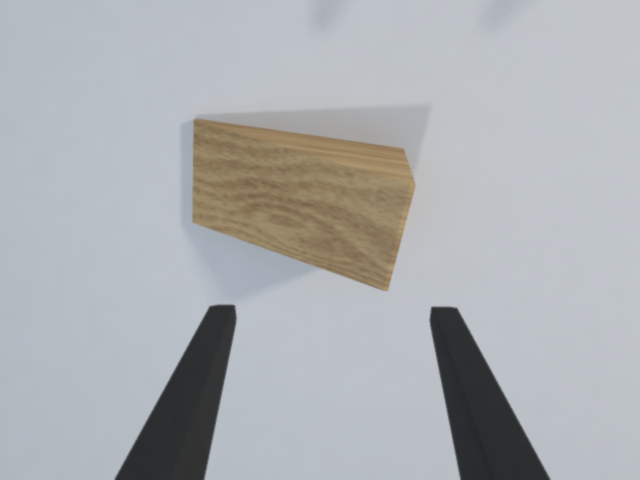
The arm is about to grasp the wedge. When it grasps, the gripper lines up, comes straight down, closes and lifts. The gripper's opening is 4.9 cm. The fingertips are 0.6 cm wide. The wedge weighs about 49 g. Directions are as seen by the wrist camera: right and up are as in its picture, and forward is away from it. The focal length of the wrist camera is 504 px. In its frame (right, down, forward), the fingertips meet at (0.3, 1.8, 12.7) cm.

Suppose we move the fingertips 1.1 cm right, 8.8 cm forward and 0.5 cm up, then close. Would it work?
No

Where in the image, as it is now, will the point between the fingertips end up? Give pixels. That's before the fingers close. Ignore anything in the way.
(354, 271)

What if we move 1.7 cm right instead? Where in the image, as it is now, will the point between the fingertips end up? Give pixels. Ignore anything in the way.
(401, 312)

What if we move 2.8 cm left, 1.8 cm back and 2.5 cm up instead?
(206, 208)
